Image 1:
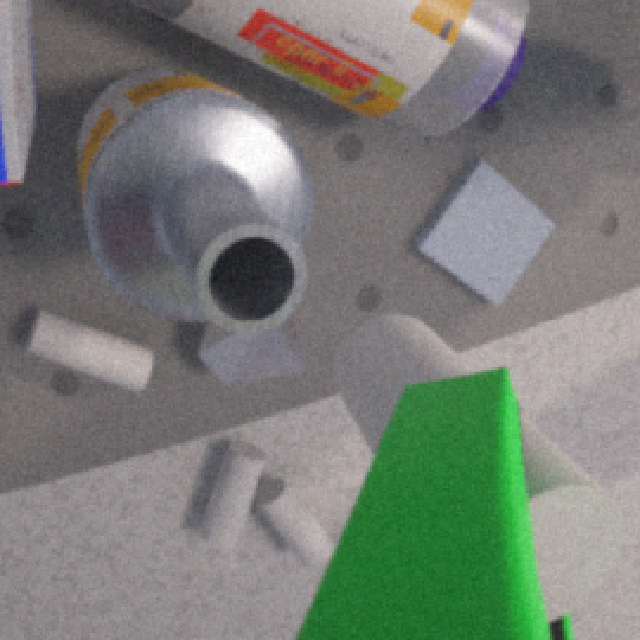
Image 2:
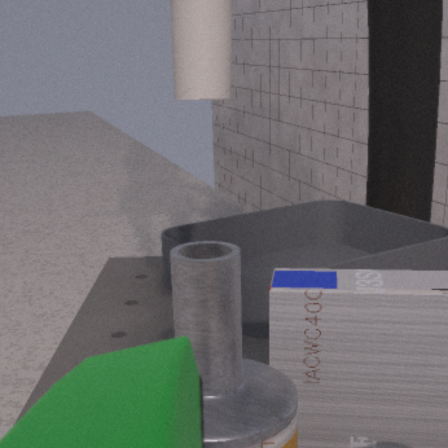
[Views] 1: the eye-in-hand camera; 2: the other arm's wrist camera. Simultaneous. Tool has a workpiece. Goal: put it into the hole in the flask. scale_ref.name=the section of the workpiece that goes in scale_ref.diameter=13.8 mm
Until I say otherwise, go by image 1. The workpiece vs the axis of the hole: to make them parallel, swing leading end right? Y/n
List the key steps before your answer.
Leading end at (388, 366)
30 mm back along its center line: (506, 514)
If it were straight, that would be at (535, 508)
The difference has a component of 30.3 px left
At about 10.62 px/mm, that's 30.3 / 10.62 = 2.9 mm
Its rear end leans asin(2.9 / 30) = 6° that way, so its leading end points right
Answer: no
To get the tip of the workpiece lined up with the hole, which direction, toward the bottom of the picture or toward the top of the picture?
down
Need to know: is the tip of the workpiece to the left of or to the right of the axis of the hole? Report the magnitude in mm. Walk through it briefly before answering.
Leading end at (388, 366), hole at (252, 279)
Gap along the axis ≈ 38.4 mm
Pushed straight in, it lands at (288, 263)
Its miss has a component of 38.2 px right
Scale that way ≈ 6.11 px/mm
Offset = 38.2 / 6.11 = 6.3 mm
Answer: 6.3 mm right
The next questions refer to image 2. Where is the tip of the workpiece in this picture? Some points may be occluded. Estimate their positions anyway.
(202, 99)
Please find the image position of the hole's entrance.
(205, 250)
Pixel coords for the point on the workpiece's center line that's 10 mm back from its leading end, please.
(202, 53)
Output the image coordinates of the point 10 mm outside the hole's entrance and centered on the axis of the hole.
(203, 213)
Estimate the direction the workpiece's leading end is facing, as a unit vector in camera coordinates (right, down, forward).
[0.01, 0.96, 0.28]
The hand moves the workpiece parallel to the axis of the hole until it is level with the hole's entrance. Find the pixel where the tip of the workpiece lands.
(208, 258)
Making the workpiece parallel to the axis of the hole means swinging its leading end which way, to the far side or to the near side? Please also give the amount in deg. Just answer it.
5° to the far side
